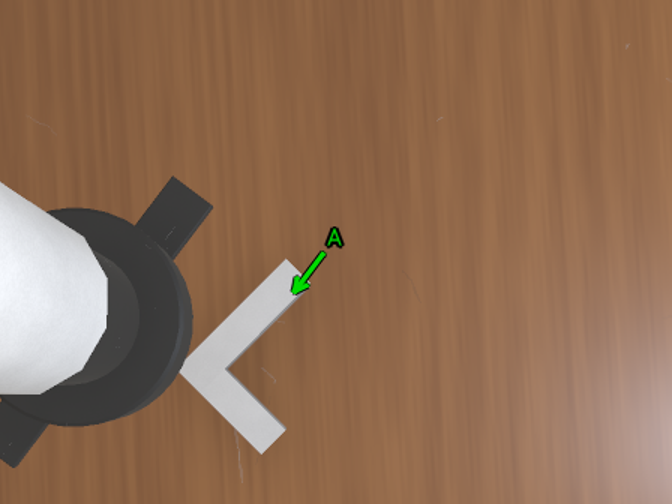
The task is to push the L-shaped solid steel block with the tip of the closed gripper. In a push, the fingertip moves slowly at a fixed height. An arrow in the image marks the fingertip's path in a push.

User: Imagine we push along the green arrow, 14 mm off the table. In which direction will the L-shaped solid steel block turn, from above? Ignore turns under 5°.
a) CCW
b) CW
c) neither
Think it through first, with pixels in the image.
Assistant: The push goes from (323, 253) to (294, 291).
In the image, it goes mostly down.
The center of mass is at (244, 356).
The push's line passes through the center of mass.
Pushing down, through the center of mass, slides it with almost no turn.
Answer: c
